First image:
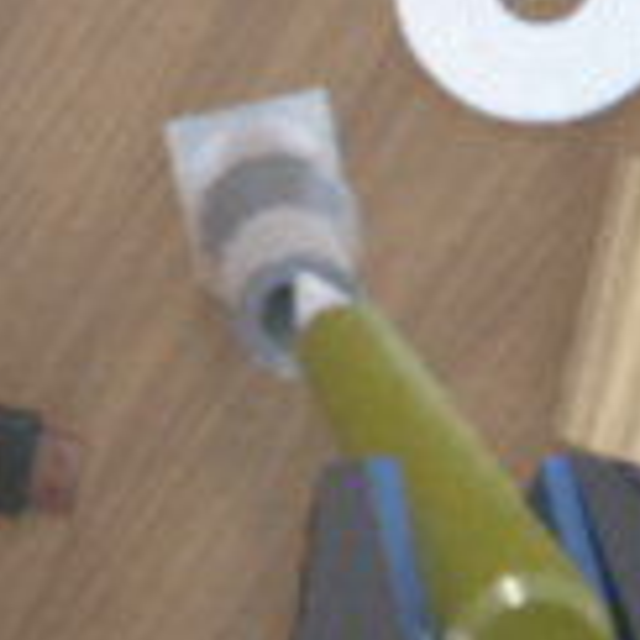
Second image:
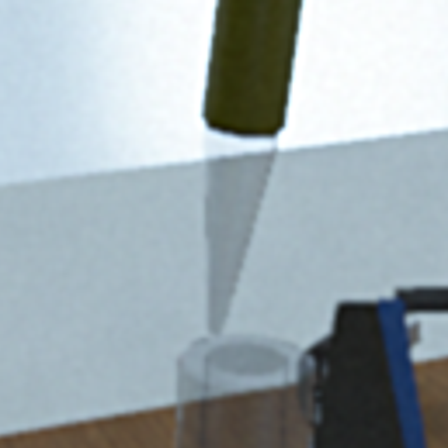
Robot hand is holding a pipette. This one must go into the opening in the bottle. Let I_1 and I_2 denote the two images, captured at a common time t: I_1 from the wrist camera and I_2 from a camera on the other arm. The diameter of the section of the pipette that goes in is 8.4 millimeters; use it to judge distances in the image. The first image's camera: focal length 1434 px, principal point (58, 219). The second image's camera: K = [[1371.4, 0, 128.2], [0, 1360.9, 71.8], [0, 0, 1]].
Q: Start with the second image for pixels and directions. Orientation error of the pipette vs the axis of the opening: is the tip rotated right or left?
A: left
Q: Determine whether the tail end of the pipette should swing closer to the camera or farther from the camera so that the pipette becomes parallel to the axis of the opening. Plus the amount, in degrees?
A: closer, 2°
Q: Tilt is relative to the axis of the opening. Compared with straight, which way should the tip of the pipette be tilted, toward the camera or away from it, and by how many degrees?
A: Away from the camera, 2°
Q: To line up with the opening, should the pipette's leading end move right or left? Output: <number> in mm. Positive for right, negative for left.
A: 4
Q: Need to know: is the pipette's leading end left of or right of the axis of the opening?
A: left
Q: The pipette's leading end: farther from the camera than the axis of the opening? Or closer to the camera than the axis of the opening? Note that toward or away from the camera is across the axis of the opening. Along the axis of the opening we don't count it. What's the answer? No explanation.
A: farther
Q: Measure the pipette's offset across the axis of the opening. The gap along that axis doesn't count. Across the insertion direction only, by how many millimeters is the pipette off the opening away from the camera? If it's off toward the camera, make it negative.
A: +3 mm
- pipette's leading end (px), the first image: (302, 280)
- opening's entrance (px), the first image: (300, 317)
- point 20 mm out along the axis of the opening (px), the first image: (315, 368)
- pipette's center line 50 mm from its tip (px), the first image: (412, 460)
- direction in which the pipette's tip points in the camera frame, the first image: [0.00, -0.23, 0.97]
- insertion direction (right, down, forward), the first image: [0.09, -0.18, 0.98]
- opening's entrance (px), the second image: (246, 358)
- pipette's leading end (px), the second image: (214, 332)
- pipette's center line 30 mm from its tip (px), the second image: (250, 68)
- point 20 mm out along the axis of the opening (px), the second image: (252, 182)
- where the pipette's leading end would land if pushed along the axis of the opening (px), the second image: (213, 346)
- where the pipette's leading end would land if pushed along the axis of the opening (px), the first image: (301, 277)
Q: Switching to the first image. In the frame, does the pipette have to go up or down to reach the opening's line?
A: It has to go down in the frame.
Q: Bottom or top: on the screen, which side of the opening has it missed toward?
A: top
